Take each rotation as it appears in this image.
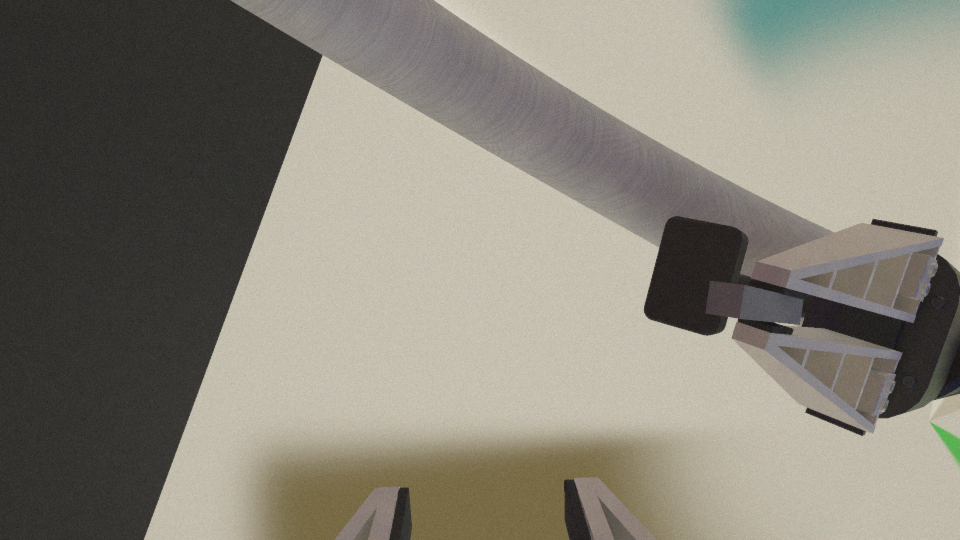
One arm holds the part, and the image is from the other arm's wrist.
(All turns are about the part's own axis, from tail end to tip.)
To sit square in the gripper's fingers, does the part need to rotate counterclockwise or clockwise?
clockwise
